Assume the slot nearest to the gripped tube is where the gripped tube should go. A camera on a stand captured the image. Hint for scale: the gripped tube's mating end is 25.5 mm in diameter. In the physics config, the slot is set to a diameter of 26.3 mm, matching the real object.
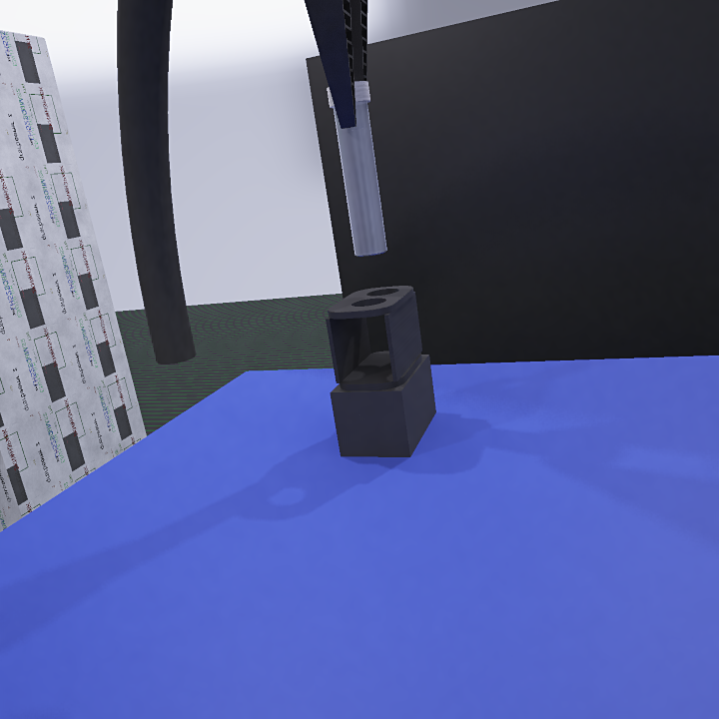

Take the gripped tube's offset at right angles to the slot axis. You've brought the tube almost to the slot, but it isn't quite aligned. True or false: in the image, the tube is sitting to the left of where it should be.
True
